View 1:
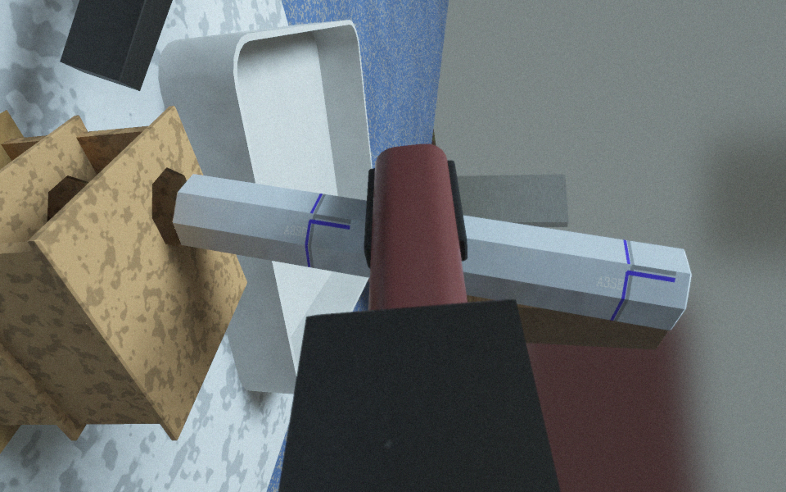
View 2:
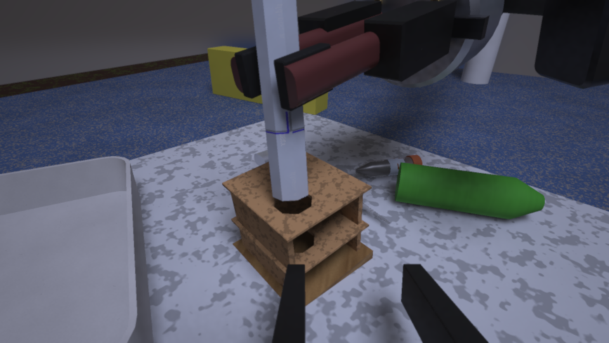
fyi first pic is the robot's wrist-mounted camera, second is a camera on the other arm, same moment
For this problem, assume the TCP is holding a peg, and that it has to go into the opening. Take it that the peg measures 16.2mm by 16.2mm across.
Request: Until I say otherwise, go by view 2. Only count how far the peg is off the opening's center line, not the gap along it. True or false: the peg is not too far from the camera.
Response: False
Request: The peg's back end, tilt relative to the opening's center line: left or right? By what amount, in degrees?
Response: 1° right
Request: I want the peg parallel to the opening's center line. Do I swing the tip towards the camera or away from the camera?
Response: Away
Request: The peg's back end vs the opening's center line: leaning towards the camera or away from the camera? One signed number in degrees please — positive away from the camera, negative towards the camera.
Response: 12
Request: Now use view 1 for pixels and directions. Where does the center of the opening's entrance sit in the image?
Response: (175, 208)
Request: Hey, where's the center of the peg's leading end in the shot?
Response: (193, 210)
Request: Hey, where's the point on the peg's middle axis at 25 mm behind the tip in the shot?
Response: (296, 227)
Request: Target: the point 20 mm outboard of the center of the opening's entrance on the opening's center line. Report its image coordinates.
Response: (257, 202)
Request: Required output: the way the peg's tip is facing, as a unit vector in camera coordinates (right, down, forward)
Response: [-0.98, -0.16, 0.14]
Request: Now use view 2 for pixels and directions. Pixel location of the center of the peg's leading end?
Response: (290, 193)
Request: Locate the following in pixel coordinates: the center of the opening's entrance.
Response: (293, 201)
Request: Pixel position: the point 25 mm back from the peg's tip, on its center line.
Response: (286, 141)
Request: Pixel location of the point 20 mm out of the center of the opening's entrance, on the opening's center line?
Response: (289, 165)
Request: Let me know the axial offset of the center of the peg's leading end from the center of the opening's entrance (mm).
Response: 4
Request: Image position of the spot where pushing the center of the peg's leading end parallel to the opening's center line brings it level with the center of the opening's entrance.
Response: (291, 200)
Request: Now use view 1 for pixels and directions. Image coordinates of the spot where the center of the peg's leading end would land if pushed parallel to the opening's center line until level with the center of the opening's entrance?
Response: (177, 211)
